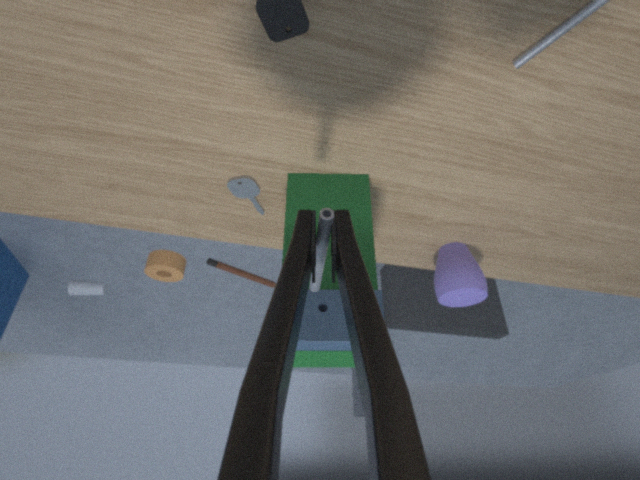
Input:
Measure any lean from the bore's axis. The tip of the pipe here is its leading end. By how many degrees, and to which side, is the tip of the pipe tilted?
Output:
3° to the left

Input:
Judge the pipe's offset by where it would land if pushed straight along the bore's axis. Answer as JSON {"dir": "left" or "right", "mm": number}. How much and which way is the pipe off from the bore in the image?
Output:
{"dir": "left", "mm": 6}

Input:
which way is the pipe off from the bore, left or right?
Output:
left

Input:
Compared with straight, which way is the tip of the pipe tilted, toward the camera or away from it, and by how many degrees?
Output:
Away from the camera, 2°

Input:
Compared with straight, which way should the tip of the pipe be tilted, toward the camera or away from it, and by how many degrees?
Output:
Toward the camera, 2°
